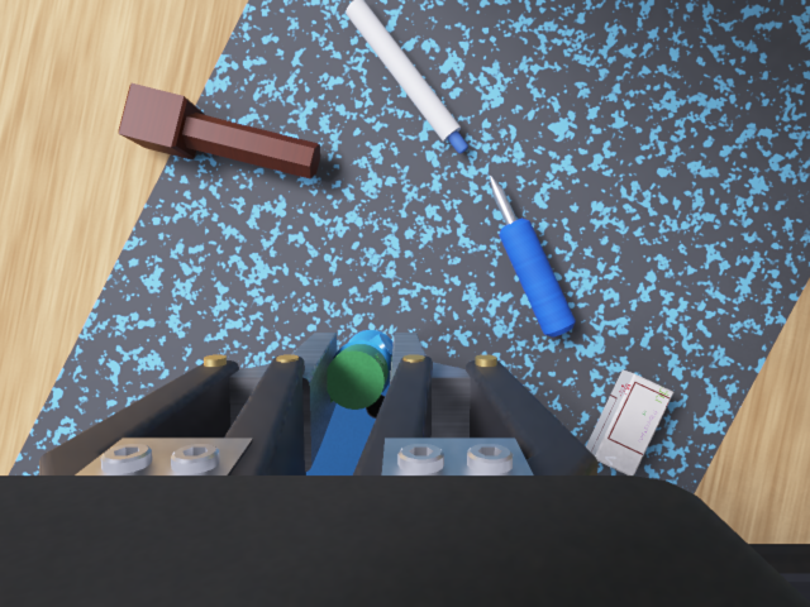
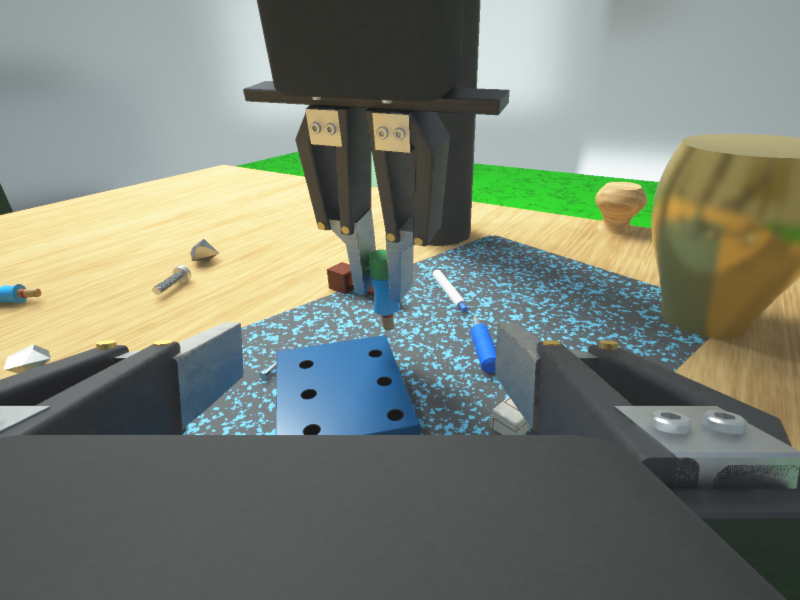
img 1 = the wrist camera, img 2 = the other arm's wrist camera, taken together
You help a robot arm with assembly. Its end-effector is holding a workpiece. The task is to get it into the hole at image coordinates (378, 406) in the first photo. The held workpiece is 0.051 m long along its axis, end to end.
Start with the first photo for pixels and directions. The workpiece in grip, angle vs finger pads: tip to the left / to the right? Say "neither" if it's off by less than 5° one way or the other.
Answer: neither
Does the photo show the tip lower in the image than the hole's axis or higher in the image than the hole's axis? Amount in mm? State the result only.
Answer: 20.7 mm higher
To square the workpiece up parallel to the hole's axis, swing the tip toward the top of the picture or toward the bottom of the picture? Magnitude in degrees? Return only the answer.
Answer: 4° down
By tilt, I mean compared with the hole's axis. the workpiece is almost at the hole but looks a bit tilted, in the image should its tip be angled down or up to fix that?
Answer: its tip should be angled down.
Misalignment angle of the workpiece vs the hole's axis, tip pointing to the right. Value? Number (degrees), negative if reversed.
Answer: 1
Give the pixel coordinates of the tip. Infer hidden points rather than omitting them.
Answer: [375, 348]
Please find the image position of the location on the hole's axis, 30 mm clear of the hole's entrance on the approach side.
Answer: [369, 425]
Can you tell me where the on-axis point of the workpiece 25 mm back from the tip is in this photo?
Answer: [367, 361]
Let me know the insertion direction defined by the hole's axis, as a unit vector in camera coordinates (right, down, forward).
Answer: [0.04, 0.00, 1.00]
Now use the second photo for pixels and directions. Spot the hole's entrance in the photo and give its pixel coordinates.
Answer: [375, 353]
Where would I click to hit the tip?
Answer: [388, 327]
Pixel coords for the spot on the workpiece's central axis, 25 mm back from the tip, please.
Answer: [385, 293]
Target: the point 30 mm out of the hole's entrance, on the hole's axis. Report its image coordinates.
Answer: [372, 310]
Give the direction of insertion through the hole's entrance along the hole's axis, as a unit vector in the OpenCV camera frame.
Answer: [0.03, 0.88, 0.47]
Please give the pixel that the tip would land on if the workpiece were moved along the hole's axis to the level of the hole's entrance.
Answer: [389, 335]
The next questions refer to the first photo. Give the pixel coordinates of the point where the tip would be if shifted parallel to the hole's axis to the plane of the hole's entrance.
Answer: [377, 347]
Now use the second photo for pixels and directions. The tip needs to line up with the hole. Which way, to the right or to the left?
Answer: left
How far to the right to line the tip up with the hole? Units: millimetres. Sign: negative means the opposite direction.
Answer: -9.1
